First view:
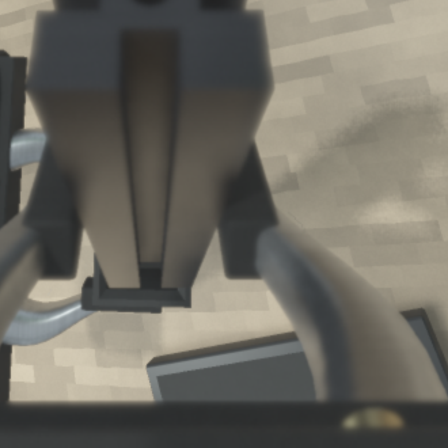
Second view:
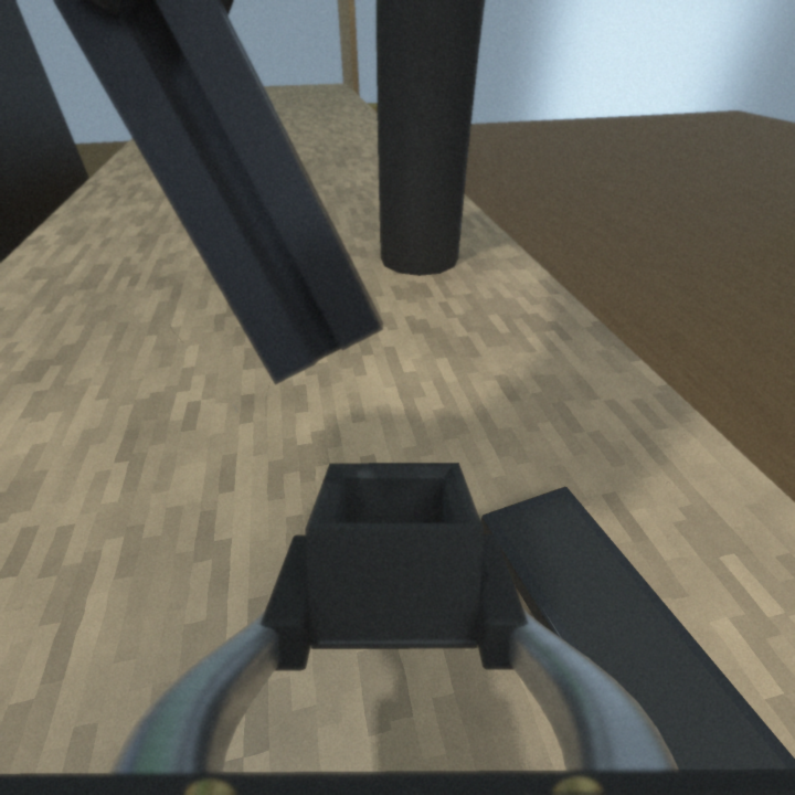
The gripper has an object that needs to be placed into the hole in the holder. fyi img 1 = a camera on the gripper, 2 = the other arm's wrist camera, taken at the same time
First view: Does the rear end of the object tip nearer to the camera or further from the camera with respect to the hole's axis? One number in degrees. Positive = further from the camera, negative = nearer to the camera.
-27
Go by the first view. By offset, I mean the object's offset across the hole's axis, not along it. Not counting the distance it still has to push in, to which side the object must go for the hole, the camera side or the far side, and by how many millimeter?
To the far side, 11 mm.
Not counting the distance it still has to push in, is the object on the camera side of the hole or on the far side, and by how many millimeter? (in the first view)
On the camera side, 11 mm.
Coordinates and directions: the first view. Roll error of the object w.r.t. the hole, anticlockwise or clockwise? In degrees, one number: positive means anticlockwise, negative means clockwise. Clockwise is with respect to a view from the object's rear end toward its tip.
1
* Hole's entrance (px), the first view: x=142, y=253
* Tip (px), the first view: x=150, y=242
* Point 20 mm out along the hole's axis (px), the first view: x=140, y=278
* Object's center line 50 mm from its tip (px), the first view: x=150, y=186
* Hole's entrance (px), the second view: x=394, y=490
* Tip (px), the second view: x=335, y=350
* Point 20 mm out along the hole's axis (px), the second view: x=394, y=389
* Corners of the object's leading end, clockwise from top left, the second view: x=275, y=384, x=297, y=366, x=383, y=322, x=382, y=329
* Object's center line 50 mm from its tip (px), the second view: x=187, y=76
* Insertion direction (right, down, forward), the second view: [0.00, 0.97, 0.23]
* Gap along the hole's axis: 27 mm
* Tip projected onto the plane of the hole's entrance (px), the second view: x=339, y=485
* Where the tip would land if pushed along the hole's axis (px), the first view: x=151, y=214
